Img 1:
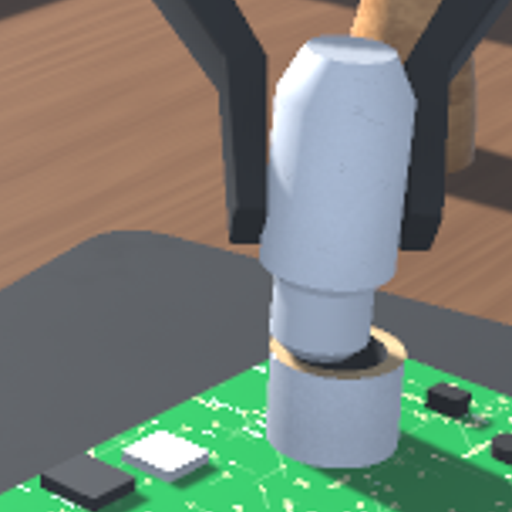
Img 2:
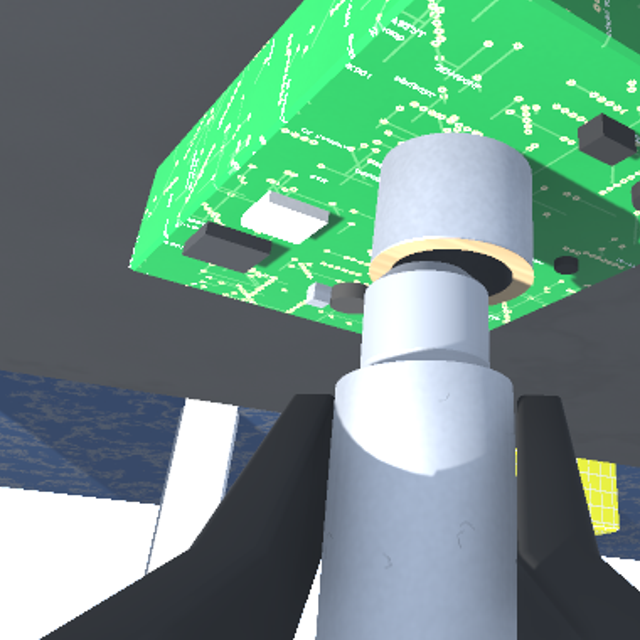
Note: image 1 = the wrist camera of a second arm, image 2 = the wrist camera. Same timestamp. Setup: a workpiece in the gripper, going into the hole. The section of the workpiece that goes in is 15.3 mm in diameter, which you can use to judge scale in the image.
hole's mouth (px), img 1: [337, 349]
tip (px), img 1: [317, 346]
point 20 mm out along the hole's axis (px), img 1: [346, 228]
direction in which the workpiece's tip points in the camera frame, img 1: [-0.06, 0.94, 0.32]
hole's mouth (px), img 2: [451, 276]
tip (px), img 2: [427, 279]
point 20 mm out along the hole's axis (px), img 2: [444, 439]
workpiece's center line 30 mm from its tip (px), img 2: [421, 539]
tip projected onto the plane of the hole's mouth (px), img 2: [427, 277]
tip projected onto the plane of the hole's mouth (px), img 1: [317, 348]
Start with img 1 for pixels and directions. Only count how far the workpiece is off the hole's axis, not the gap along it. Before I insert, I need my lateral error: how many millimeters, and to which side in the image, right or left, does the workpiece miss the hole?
3 mm, left
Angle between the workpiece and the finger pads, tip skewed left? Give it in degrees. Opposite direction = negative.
2
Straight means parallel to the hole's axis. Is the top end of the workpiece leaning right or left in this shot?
Right.
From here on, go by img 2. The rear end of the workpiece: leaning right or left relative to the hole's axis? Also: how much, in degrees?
right, 2°
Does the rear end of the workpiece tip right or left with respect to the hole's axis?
right
